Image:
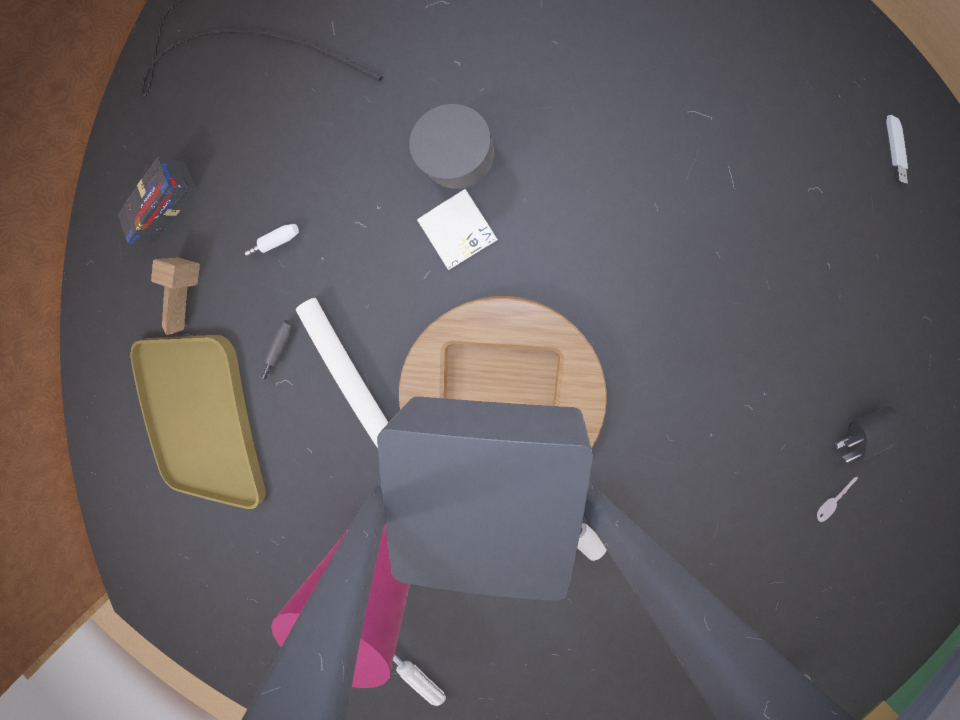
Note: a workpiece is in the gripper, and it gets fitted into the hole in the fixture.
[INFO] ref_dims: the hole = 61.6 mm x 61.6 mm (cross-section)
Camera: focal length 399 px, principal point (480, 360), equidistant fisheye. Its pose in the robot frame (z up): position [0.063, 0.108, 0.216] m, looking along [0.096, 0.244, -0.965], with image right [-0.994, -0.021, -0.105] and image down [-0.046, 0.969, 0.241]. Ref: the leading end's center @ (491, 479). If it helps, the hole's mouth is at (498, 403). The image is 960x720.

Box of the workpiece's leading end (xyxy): [407, 395, 584, 548]
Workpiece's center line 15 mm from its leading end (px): (485, 502)
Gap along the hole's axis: 80 mm
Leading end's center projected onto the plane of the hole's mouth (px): (502, 403)
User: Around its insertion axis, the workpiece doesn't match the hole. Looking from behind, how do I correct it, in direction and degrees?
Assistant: Clockwise by 1.5°
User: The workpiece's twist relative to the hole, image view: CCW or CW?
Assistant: CCW
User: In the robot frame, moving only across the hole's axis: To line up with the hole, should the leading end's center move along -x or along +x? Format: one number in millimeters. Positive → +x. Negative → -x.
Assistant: 2
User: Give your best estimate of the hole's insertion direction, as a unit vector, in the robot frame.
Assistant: [0.00, 0.00, -1.00]
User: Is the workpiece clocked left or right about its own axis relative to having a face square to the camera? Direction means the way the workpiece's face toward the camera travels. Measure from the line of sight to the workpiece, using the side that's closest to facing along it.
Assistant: Left
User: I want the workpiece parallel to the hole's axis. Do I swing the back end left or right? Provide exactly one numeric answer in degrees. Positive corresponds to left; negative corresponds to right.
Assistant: -2.5
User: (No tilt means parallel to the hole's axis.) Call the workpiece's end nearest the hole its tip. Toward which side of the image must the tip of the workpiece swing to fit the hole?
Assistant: Left
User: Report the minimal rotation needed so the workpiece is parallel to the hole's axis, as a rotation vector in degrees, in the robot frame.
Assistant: [0, -2, 0]
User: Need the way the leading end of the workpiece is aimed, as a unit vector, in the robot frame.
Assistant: [-0.04, 0.00, -1.00]
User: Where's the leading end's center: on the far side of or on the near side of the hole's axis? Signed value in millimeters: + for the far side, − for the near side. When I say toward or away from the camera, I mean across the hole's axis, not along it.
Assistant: 0
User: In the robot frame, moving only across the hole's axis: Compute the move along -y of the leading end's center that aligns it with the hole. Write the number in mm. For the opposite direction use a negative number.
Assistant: 0
